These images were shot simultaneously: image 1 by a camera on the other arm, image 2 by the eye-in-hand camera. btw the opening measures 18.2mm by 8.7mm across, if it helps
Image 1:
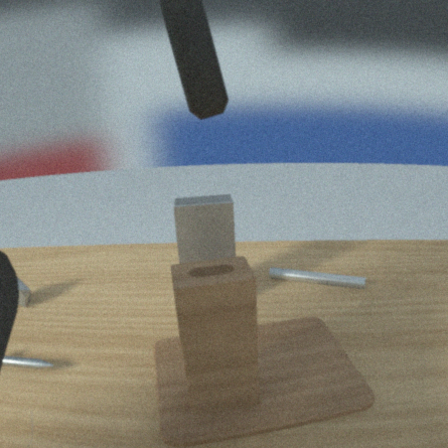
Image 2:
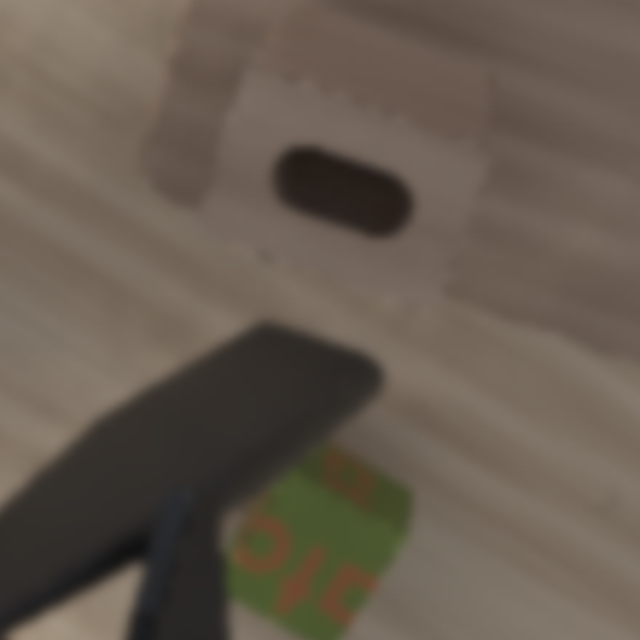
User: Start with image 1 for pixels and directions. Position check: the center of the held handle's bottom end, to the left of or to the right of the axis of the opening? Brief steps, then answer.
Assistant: Leading end at [212, 116], opening at [211, 270]
Gap along the axis ≈ 60.4 mm
Pushed straight in, it lands at [221, 272]
Its miss has a component of 9.4 px to the right
Scale that way ≈ 2.53 px/mm
Offset = 9.4 / 2.53 = 3.7 mm
Final answer: Right
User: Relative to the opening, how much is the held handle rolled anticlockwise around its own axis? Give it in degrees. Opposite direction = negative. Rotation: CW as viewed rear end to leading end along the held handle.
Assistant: 3
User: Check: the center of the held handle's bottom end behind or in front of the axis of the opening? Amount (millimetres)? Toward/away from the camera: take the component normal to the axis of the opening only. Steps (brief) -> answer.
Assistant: Image 1: leading end at [212, 116], opening at [211, 270]
Image 2: leading end at [325, 354], opening at [342, 192]
Let g be the gap along the axis, d the offset away from image 1's camera, and s the offset to the right in image 1
s ≈ 3.7 mm
In image 1 it looks 53.6 mm out along the axis: 0.9 g + 0.43 d - 0.01 s = 53.6
In image 2 it looks 15.5 mm out along the axis: 0.21 g - 0.97 d + 0.12 s = 15.5
Solving: g = 60.7 mm, d = -2.4 mm
Final answer: In front, 2.4 mm
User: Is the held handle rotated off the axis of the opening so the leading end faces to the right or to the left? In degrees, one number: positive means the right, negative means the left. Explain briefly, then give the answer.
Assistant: Leading end at [212, 116]
30 mm back along its center line: [189, 34]
If it were straight, that would be at [208, 32]
The difference has a component of 18.9 px to the left
At about 2.95 px/mm, that's 18.9 / 2.95 = 6.4 mm
Its rear end leans asin(6.4 / 30) = 12° that way, so its leading end points to the right
Final answer: 12
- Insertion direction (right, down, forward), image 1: [0.02, 0.91, 0.42]
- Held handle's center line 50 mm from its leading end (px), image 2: [140, 483]
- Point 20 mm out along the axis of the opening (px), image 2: [330, 227]
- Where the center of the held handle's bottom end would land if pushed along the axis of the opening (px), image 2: [362, 220]
